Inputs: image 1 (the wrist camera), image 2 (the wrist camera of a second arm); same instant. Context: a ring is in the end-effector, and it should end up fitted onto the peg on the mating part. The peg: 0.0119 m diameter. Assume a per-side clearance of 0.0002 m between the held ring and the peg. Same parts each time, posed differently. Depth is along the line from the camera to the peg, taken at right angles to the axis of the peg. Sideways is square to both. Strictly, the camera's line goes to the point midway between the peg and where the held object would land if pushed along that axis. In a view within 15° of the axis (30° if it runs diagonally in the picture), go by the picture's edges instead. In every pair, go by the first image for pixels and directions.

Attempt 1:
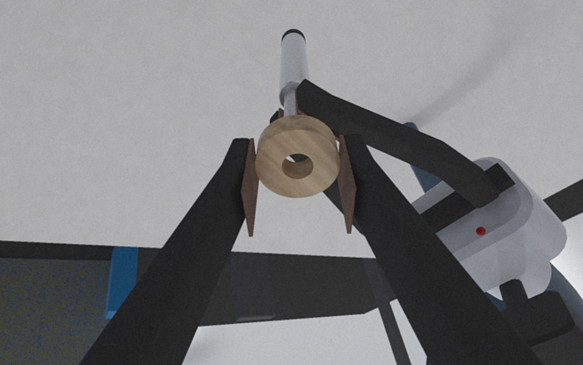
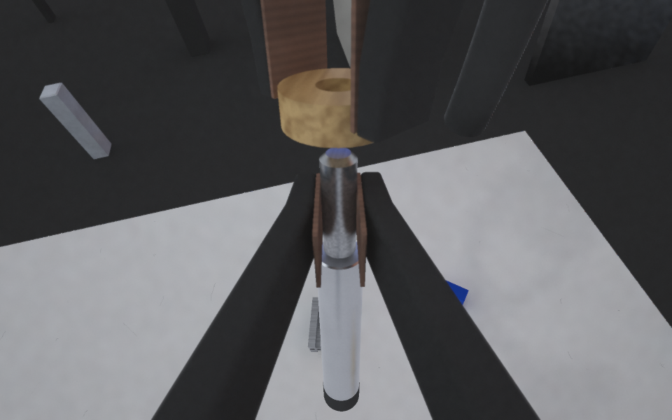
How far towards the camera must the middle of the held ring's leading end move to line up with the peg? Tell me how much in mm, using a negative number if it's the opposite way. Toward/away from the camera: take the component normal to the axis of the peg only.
0.0
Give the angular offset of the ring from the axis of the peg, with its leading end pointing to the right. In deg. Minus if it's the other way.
0
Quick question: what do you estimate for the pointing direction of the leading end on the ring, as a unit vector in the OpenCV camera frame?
[-0.01, -0.63, 0.78]

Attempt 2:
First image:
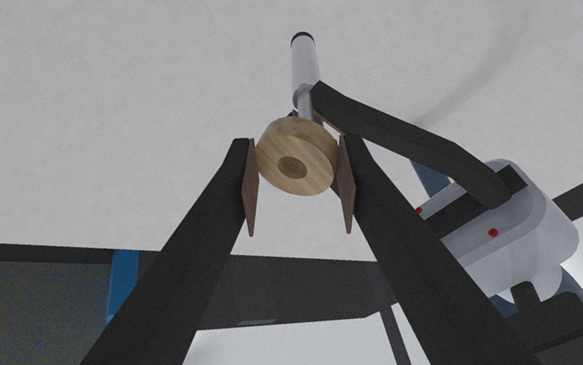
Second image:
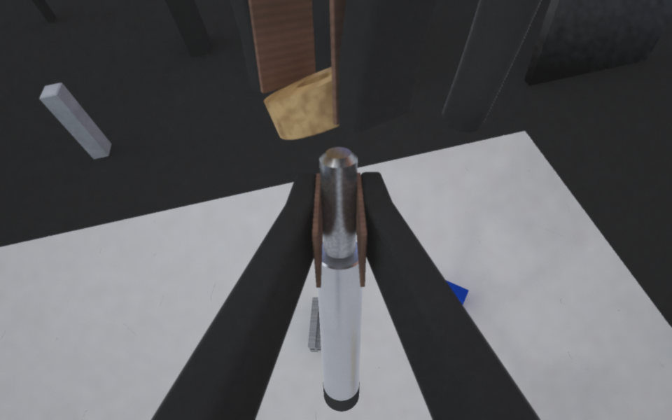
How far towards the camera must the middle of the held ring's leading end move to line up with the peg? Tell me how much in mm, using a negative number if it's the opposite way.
-1.9
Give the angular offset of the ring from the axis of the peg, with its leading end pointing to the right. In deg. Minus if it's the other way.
20
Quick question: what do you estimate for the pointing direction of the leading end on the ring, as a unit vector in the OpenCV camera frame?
[0.31, -0.72, 0.62]

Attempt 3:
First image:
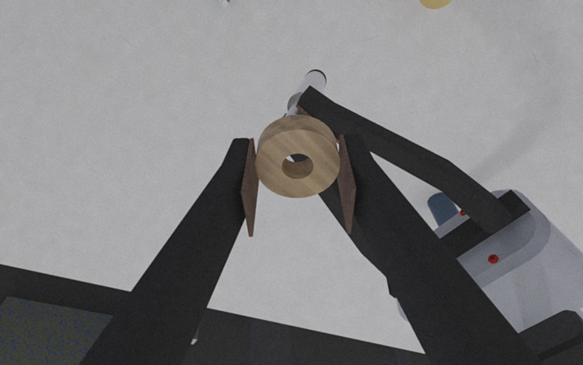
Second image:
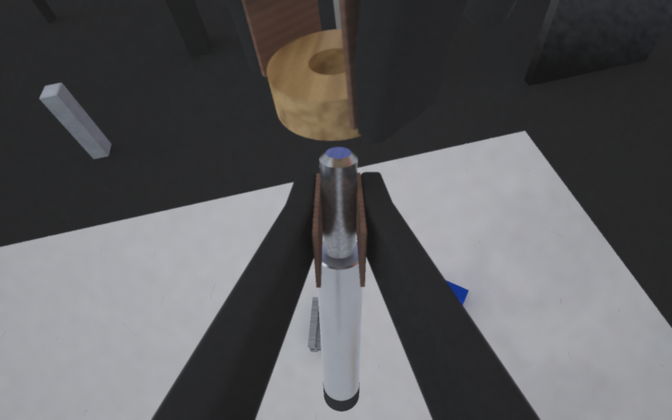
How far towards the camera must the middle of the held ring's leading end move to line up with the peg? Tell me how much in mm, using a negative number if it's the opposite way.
1.8
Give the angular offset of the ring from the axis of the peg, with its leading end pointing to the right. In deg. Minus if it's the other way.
-13
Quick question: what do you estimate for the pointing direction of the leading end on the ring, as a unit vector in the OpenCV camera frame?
[-0.01, -0.63, 0.78]

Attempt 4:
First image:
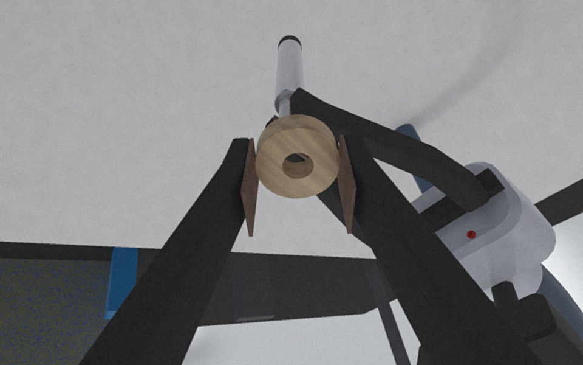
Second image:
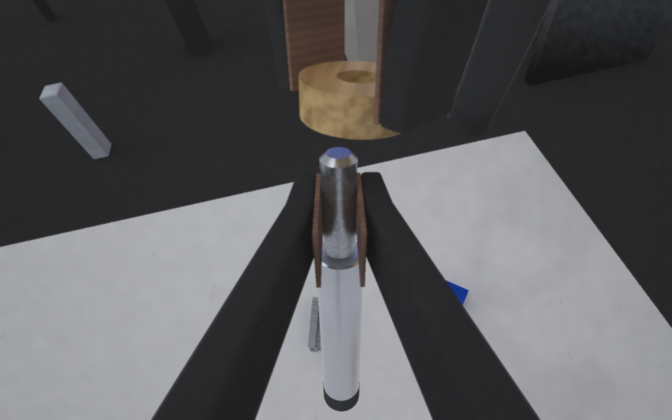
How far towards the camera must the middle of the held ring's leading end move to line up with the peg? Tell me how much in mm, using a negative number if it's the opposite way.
-4.8
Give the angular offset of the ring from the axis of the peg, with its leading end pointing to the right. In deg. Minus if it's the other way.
-2
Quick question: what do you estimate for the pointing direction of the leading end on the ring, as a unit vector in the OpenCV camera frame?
[-0.04, -0.60, 0.80]

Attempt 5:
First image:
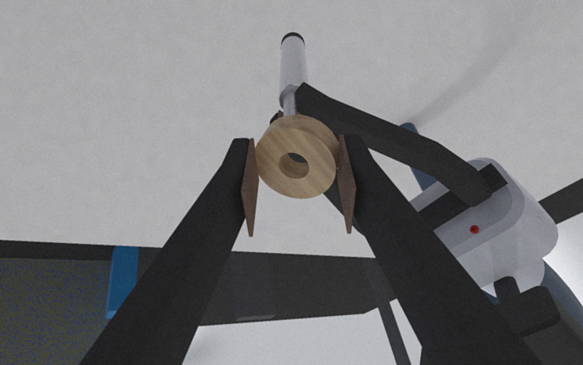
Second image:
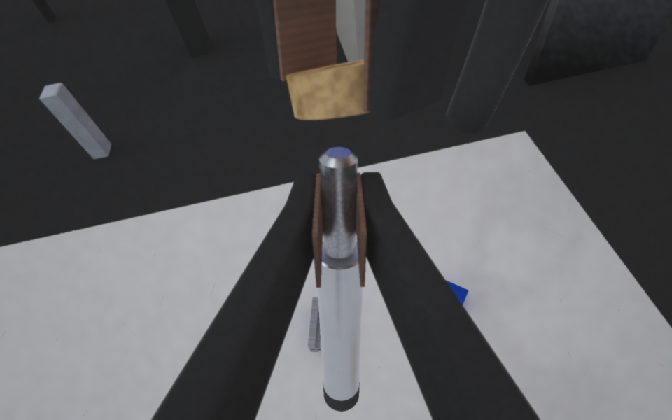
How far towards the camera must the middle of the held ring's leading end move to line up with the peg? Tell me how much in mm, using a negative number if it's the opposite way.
-3.4
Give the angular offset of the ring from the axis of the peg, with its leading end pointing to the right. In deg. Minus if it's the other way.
15
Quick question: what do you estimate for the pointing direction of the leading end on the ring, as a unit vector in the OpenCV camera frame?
[0.25, -0.60, 0.76]
